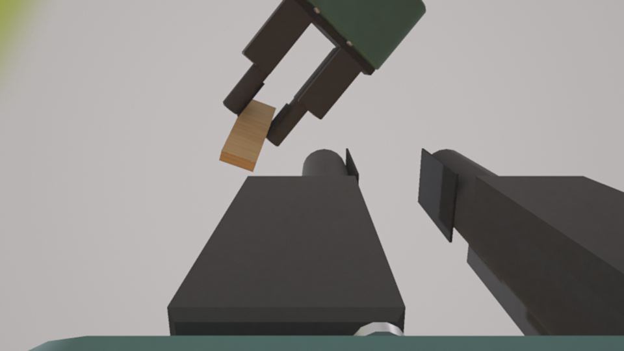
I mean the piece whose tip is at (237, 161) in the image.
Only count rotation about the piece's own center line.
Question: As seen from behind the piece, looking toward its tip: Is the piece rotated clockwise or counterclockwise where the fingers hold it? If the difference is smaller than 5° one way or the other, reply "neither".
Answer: Clockwise

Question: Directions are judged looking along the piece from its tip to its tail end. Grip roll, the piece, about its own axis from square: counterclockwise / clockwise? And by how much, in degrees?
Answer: 23° counterclockwise

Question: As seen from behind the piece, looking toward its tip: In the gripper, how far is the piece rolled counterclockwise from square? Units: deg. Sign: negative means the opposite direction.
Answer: -23
